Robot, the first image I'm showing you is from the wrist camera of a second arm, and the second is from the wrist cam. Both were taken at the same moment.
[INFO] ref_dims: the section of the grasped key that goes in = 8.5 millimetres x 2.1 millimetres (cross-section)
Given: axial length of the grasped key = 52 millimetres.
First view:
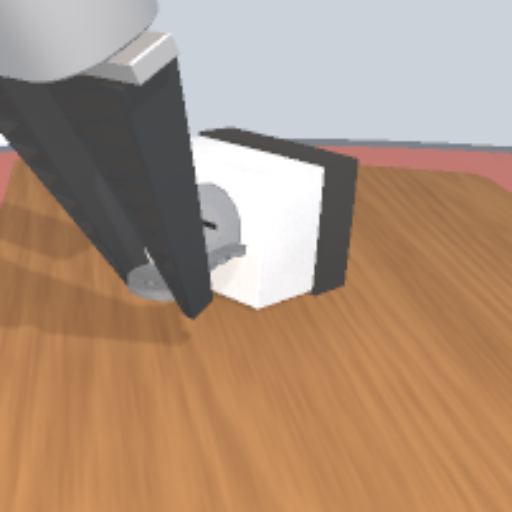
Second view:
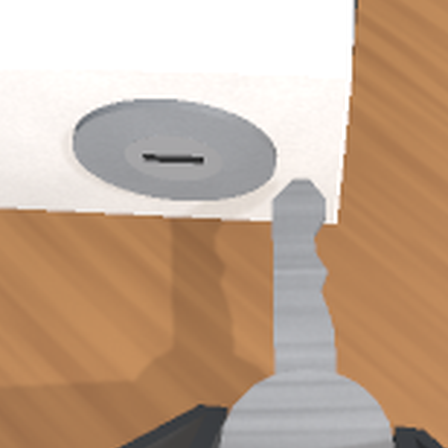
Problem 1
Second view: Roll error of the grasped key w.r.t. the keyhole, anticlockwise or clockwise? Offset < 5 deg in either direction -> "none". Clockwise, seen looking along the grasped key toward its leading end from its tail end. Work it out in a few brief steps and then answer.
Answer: Across its leading end, its midline runs from (292, 182) to (309, 181)
Matched to the keyhole, that would run from (292, 182) to (309, 181)
So it's rolled about 0°
Answer: none
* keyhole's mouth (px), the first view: (207, 224)
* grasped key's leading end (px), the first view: (243, 247)
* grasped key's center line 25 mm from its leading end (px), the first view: (196, 267)
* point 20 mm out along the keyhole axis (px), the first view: (166, 234)
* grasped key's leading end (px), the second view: (300, 182)
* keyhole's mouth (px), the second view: (173, 159)
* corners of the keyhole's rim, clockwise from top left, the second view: (142, 154), (202, 156), (204, 164), (145, 161)
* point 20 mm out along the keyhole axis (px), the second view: (158, 289)
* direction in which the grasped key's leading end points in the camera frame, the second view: [-0.01, -0.94, 0.33]
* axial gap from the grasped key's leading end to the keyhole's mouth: 1.2 mm
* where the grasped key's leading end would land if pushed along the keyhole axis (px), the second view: (301, 174)
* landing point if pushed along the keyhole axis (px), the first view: (245, 246)
